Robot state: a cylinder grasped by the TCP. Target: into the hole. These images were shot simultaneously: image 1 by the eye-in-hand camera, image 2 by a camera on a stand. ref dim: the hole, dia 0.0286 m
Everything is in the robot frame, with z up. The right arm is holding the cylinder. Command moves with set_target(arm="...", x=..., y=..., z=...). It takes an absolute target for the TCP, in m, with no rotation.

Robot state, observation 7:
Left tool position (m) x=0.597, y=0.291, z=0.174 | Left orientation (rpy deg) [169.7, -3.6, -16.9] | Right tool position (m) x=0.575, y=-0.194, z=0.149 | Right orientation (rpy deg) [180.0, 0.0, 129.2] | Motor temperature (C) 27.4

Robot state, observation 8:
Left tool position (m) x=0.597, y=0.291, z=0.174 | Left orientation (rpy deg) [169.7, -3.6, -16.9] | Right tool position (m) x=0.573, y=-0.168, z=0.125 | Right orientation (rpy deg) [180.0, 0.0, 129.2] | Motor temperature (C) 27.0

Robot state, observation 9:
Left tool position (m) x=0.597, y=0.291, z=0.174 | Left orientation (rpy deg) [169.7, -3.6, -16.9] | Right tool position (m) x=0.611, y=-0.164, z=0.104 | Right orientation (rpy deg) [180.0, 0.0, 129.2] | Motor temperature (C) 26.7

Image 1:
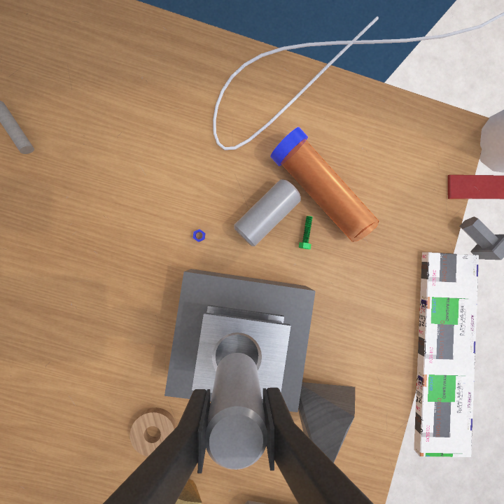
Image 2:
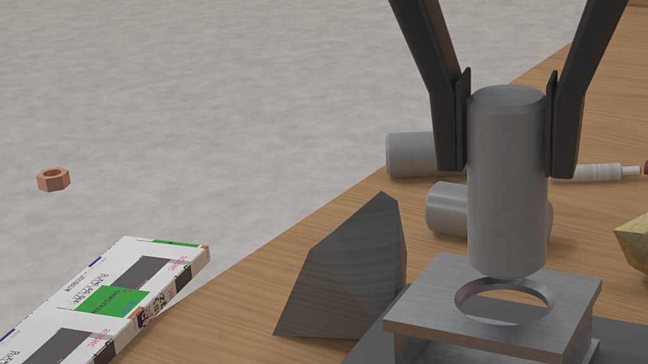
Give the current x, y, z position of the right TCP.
x=0.611, y=-0.164, z=0.104
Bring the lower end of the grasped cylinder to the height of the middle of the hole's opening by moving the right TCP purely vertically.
set_target(arm="right", x=0.611, y=-0.164, z=0.093)
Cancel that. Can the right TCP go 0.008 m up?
set_target(arm="right", x=0.611, y=-0.164, z=0.112)
